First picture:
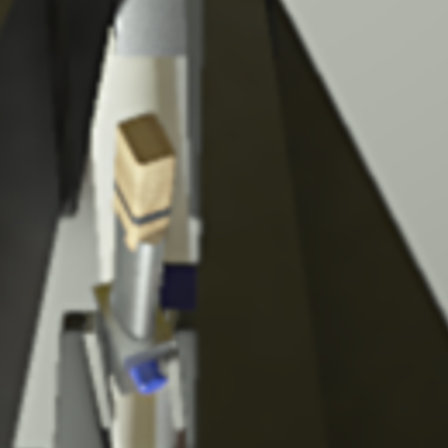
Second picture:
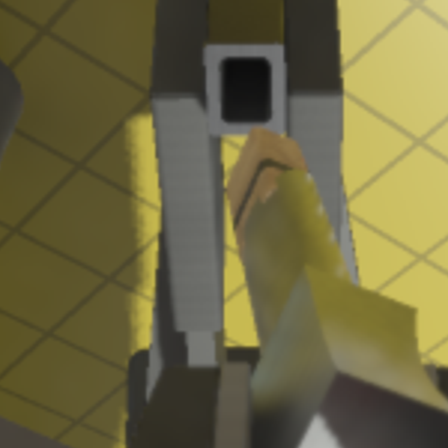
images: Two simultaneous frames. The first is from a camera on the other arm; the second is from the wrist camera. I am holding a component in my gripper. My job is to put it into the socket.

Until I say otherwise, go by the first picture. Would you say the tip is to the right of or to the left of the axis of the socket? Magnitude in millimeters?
2 mm left
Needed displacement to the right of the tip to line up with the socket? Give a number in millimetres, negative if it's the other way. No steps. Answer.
2
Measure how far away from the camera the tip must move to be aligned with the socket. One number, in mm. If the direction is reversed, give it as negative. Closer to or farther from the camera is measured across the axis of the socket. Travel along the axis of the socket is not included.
0
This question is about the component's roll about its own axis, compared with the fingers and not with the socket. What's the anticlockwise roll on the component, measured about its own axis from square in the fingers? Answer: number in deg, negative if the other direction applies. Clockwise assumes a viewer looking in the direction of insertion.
-25
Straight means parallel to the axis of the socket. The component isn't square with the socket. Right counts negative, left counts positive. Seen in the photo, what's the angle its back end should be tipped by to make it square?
-4°
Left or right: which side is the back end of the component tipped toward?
Left
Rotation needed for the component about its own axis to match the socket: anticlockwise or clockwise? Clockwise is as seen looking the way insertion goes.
anticlockwise
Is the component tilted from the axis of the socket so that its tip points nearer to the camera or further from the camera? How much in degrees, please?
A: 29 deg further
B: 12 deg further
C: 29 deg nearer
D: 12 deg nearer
D
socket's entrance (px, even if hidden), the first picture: [156, 26]
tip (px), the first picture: [146, 138]
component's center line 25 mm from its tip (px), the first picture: [138, 235]
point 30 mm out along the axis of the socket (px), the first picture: [163, 204]
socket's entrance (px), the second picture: [245, 90]
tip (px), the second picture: [262, 167]
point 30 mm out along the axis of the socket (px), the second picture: [242, 228]
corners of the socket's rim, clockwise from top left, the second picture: [218, 57], [271, 56], [272, 123], [221, 124]
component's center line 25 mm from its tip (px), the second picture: [285, 248]
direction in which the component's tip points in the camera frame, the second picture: [-0.12, -0.42, 0.90]
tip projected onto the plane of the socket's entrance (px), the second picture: [262, 90]
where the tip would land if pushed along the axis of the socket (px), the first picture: [140, 26]
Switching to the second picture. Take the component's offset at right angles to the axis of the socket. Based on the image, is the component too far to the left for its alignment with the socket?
No
